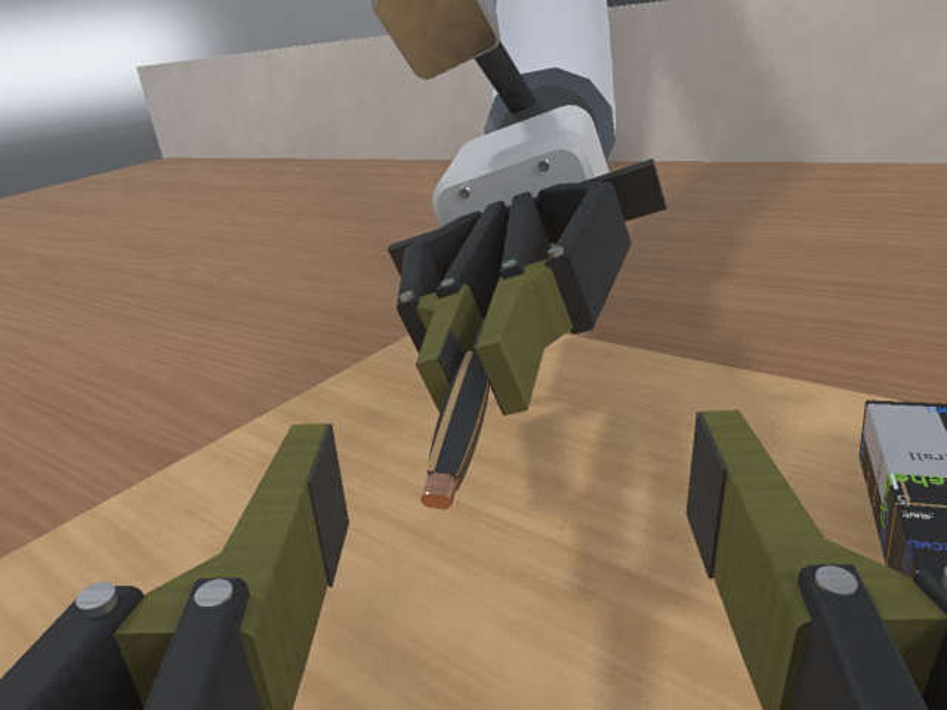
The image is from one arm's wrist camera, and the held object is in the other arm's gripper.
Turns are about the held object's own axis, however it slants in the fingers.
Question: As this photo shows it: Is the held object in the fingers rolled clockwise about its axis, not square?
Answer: yes
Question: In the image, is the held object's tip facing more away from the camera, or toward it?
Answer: toward
